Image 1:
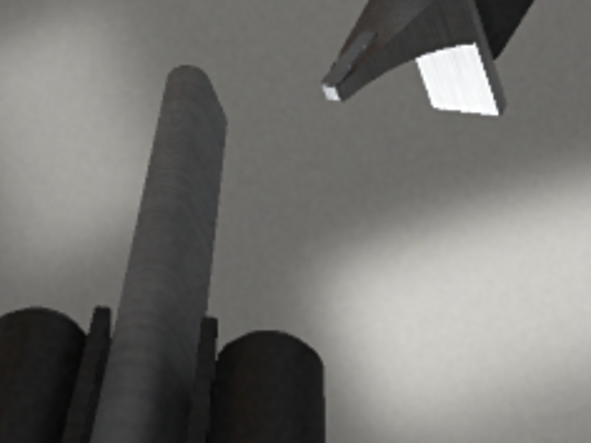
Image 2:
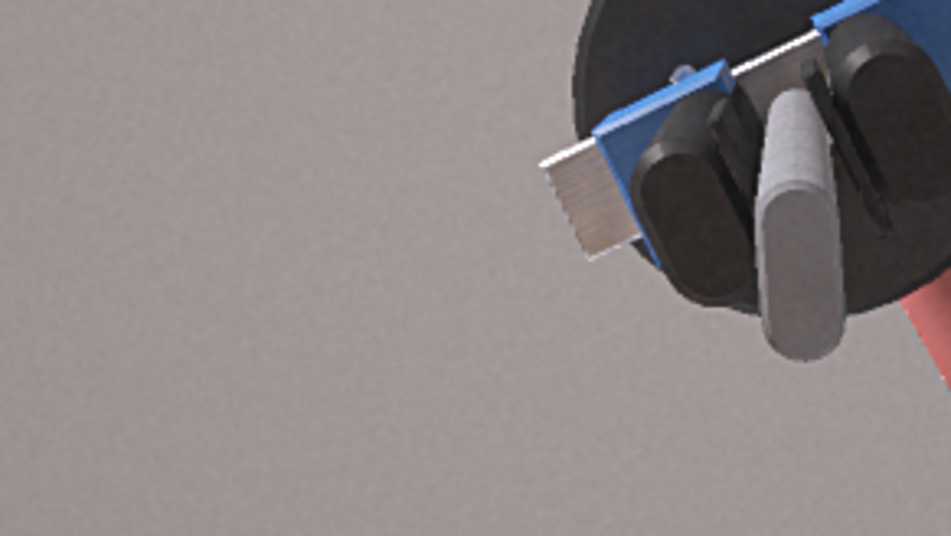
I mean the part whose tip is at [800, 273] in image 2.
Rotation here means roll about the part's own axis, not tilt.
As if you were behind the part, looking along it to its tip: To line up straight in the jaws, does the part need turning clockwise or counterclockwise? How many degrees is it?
Clockwise, 22°

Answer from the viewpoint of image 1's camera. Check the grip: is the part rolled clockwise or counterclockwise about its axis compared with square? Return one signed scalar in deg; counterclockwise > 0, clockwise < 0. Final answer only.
22

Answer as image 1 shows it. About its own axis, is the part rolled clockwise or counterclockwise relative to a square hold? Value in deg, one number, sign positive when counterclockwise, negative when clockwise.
22
